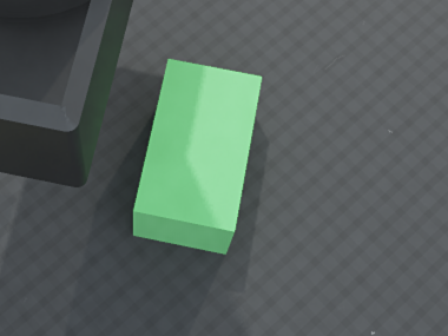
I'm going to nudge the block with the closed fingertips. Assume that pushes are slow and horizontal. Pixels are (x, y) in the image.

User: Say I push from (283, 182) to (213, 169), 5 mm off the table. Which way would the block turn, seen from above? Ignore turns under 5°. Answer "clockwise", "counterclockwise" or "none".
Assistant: none
